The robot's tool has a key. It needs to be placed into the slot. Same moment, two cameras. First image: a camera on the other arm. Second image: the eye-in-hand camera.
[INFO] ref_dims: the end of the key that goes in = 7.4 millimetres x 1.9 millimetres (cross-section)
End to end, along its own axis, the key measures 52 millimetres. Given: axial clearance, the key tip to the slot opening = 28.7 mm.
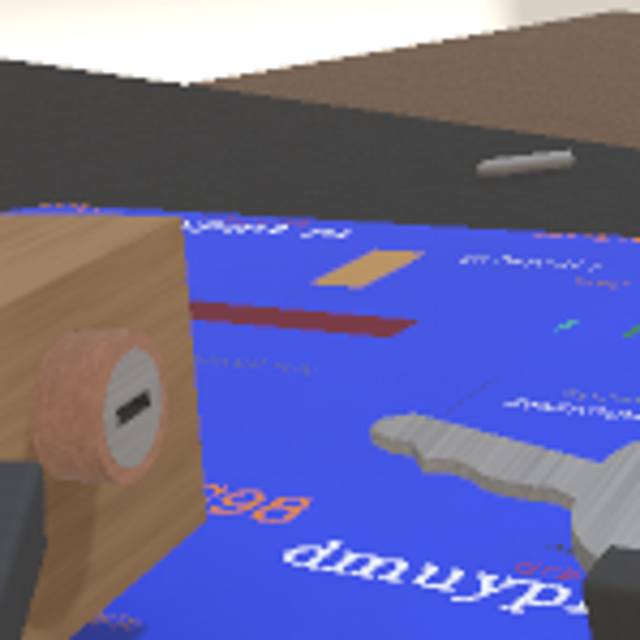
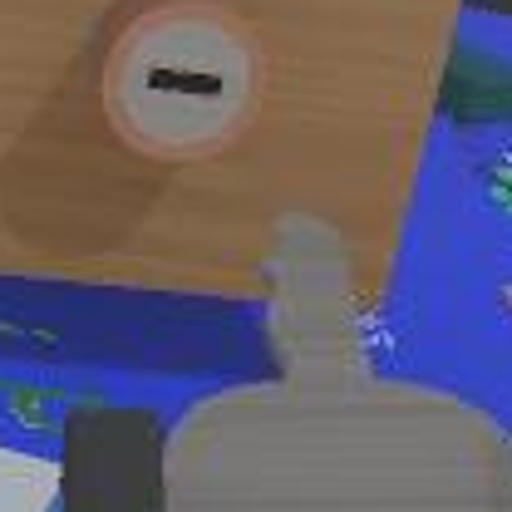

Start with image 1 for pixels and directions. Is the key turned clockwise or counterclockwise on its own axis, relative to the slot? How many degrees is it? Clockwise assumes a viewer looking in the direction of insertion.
12 degrees counterclockwise
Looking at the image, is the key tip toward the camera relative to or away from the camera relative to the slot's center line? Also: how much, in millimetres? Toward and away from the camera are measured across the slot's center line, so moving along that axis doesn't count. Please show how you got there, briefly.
Image 1: tip at (375, 431), slot at (133, 407)
Image 2: tip at (291, 221), slot at (185, 82)
Let g be the gap along the axis, d the offset away from image 1's camera, and s the offset downward in image 1
s ≈ 1.0 mm
In image 1 it looks 27.1 mm out along the axis: 0.88 g + 0.48 d = 27.1
In image 2 it looks 15.3 mm out along the axis: 0.4 g + 0.83 d + 0.39 s = 15.3
Solving: g = 28.5 mm, d = 4.2 mm
Answer: 4.2 mm away
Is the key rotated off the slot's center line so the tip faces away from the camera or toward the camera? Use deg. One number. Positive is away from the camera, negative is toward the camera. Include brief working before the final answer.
If it were straight, the key would be seen about 69° from end-on
It's seen about 64° from end-on
Its rear end leans 69 - 64 = 5° toward the camera, so its tip points away from the camera
Answer: 5
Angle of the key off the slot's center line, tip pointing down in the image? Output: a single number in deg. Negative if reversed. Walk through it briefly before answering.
Tip at (375, 431)
30 mm back along its center line: (624, 499)
If it were straight, that would be at (637, 446)
The difference has a component of 53.2 px down in the image
At about 9.85 px/mm, that's 53.2 / 9.85 = 5.4 mm
Its rear end leans asin(5.4 / 30) = 10° that way, so its tip points up in the image
Answer: -10
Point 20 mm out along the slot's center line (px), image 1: (290, 416)
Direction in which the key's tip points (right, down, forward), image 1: [-0.87, -0.13, 0.48]
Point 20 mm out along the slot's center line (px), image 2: (235, 155)
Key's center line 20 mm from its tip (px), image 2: (316, 349)
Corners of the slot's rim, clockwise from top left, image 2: (151, 67), (223, 76), (218, 97), (146, 87)
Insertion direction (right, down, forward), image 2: [-0.24, -0.27, 0.93]
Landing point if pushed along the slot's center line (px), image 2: (212, 108)
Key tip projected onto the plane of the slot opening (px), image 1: (149, 417)
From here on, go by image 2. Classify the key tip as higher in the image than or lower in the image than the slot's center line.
Lower
